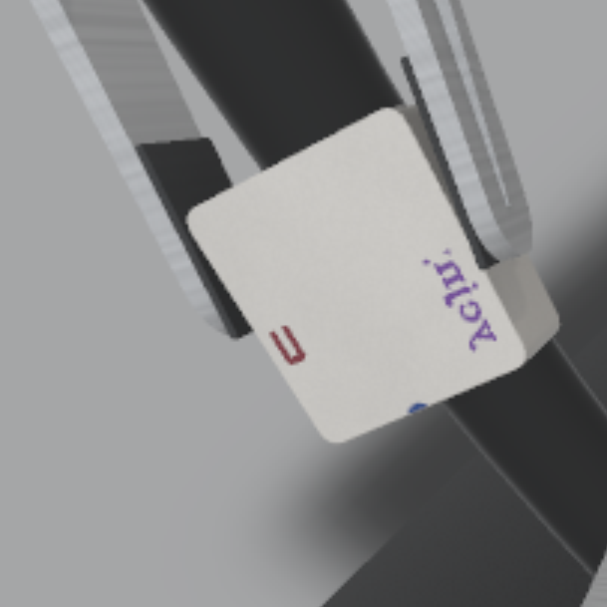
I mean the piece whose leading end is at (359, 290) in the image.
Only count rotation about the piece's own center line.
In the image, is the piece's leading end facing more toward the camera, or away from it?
toward
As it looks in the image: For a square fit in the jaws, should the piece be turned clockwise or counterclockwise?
clockwise
